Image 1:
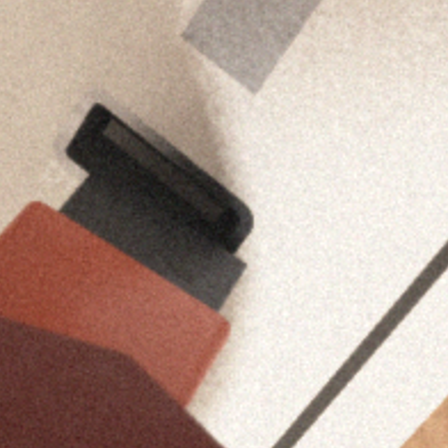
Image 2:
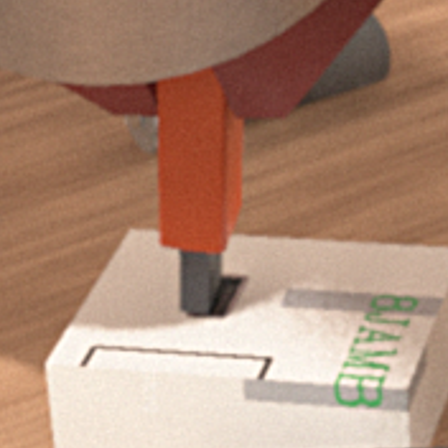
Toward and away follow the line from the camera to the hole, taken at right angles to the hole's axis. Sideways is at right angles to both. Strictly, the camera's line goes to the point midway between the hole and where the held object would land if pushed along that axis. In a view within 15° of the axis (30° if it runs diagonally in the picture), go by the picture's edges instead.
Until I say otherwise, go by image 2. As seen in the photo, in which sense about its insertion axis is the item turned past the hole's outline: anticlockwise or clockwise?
anticlockwise
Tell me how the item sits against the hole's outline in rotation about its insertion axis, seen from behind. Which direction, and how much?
Counterclockwise, 4 degrees
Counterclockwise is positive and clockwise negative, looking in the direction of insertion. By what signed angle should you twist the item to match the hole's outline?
-4°
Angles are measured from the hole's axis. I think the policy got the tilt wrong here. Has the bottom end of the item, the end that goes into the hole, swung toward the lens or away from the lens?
away
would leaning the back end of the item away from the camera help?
yes
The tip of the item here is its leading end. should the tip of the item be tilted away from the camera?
no
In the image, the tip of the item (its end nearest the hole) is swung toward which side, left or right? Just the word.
left
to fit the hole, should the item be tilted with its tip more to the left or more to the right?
right
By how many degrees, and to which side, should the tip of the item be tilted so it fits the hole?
4° to the right
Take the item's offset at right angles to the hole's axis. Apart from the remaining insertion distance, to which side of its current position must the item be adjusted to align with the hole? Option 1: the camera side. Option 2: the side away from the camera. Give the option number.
2
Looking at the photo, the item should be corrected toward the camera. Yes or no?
No
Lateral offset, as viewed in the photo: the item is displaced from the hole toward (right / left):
Left
